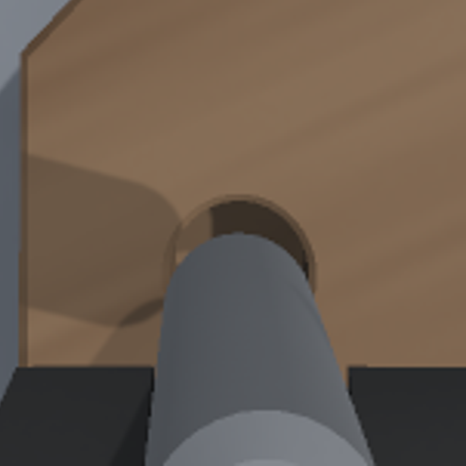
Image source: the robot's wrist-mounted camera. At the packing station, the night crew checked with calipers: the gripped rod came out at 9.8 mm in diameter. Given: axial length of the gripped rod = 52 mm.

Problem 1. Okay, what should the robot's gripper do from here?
It's lined up and straight, so push it straight in.
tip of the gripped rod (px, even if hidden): (238, 310)
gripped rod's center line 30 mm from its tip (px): (251, 421)
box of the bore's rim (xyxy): [169, 201, 309, 351]
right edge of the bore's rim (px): (309, 276)

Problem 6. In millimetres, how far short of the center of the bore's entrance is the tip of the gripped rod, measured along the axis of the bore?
Can't tell exactly when looking along the axis: probably 7 to 22 mm. A side view would settle it.
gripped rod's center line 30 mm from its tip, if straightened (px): (235, 442)
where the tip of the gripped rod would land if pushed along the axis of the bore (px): (239, 277)
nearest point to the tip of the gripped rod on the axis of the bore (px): (238, 308)
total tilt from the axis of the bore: 2°
